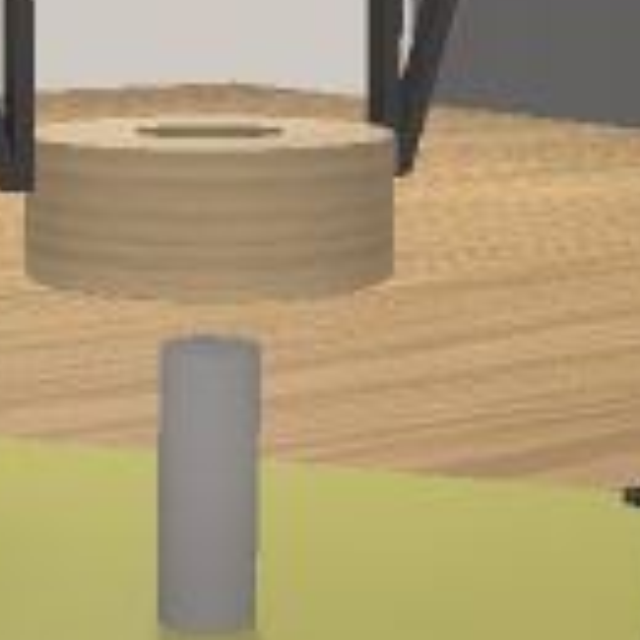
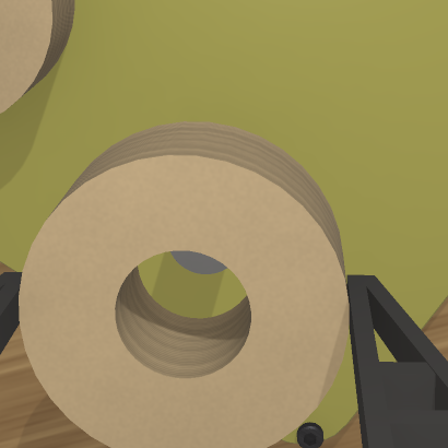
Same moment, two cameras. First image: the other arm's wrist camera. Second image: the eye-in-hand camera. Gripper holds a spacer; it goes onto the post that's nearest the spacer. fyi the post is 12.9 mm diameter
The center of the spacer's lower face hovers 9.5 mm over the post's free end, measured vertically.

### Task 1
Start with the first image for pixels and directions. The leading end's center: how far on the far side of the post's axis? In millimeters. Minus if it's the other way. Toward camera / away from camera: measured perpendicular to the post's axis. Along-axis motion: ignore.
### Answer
0.0
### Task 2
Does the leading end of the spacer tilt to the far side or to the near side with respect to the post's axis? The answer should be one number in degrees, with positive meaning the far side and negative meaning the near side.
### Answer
-1
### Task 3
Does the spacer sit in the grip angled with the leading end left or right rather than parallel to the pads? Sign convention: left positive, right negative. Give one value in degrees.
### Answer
0
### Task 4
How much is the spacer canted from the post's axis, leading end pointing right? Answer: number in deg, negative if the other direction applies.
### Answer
+1
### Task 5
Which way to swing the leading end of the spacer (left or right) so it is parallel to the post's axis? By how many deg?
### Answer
left, 1 deg
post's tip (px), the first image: (210, 345)
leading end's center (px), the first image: (208, 271)
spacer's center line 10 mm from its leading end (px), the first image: (208, 193)
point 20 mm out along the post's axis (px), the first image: (213, 189)
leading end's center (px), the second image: (197, 262)
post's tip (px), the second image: (205, 238)
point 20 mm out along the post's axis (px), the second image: (192, 293)
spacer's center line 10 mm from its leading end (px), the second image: (189, 290)
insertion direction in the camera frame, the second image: [0.03, -0.17, 0.98]
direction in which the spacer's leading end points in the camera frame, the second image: [0.04, -0.16, 0.99]
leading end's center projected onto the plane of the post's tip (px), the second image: (202, 238)
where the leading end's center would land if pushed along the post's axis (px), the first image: (207, 345)
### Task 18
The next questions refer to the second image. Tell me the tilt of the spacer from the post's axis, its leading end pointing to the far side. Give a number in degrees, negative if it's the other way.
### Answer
+1
